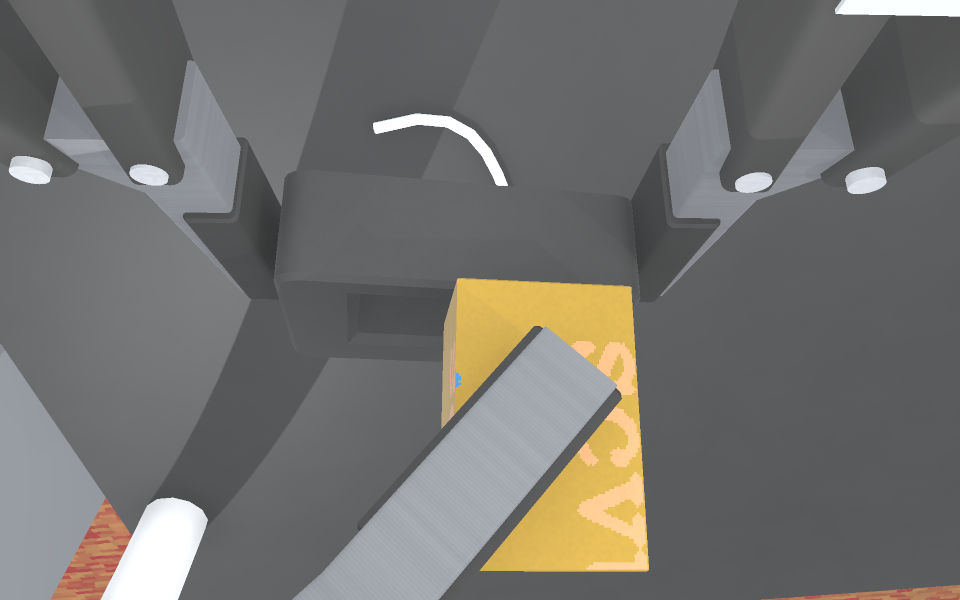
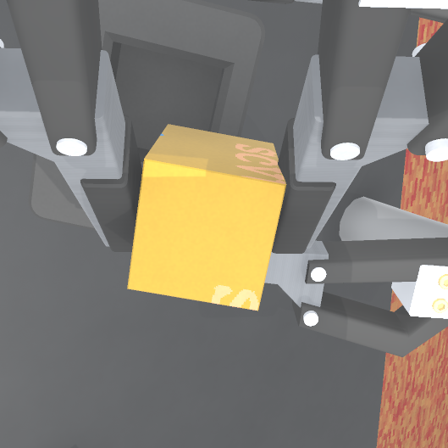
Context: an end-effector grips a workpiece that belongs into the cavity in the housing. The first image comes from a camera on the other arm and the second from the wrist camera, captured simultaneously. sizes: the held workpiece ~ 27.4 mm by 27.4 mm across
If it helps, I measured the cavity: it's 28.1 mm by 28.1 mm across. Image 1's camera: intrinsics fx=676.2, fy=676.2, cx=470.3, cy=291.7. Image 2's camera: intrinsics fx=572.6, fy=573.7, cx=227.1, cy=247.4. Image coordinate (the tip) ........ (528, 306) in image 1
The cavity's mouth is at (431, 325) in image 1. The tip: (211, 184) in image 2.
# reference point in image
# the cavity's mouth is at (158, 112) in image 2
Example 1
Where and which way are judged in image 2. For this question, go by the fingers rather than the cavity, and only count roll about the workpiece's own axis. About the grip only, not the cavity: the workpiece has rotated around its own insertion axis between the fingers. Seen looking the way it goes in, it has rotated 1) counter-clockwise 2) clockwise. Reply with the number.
2

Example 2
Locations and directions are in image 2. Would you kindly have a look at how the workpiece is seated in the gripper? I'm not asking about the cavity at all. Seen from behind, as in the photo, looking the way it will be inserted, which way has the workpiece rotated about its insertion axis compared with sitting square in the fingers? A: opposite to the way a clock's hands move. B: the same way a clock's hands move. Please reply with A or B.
B

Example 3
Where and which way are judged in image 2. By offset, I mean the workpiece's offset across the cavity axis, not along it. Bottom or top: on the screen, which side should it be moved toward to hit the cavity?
top

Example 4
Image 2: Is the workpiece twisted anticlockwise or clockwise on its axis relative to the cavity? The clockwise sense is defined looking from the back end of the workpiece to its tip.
anticlockwise

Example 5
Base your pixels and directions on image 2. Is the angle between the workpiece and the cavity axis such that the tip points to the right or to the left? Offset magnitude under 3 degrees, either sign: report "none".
none

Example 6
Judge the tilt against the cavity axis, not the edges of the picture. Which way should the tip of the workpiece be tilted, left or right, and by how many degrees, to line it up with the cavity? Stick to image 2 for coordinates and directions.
Left, 2 degrees

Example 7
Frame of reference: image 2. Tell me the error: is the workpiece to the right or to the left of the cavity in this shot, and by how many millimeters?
To the right, 13 millimeters

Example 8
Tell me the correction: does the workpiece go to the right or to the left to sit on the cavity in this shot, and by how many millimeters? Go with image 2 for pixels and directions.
To the left, 13 millimeters

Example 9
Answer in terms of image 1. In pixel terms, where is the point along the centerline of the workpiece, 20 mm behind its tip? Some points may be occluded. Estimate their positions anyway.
(530, 422)

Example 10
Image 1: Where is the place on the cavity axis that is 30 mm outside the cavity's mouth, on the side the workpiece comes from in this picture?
(427, 485)

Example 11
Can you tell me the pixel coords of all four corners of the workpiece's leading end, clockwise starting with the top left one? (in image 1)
(457, 277), (631, 285), (583, 328), (443, 323)

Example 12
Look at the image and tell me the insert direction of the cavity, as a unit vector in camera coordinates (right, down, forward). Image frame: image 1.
[0.00, -0.94, 0.34]

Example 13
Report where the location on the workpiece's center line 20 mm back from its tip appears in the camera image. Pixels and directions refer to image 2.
(208, 206)

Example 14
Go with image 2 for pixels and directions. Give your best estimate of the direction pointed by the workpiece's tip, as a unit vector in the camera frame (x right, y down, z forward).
[0.01, -0.36, 0.93]

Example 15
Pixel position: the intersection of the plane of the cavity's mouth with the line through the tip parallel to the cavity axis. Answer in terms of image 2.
(211, 183)

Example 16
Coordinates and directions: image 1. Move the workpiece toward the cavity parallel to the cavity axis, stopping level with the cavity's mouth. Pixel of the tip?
(528, 300)

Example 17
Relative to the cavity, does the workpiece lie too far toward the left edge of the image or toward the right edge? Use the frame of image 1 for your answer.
It lies too far toward the right edge.

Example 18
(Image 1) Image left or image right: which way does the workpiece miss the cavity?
Image right
